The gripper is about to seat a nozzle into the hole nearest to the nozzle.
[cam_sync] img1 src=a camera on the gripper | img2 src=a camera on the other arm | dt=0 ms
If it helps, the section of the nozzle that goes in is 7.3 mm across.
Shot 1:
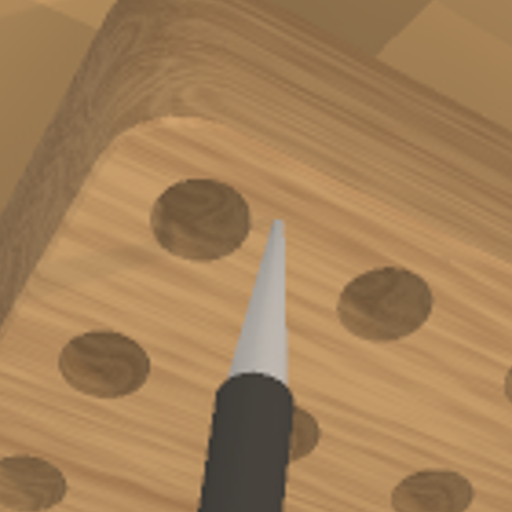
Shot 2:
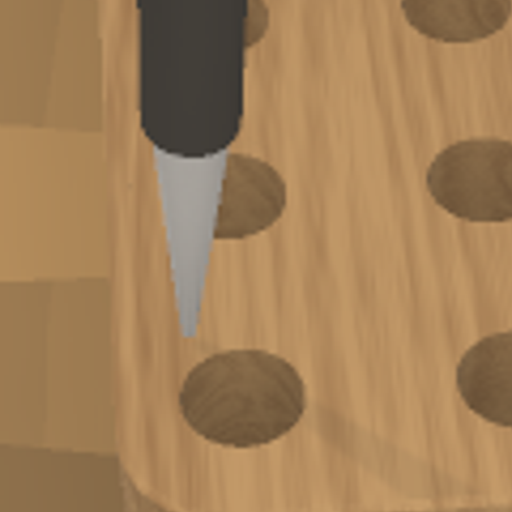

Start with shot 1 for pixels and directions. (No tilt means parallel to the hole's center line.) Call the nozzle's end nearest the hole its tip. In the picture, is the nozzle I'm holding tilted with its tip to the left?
No
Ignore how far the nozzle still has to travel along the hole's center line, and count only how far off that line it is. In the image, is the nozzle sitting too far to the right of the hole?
Yes
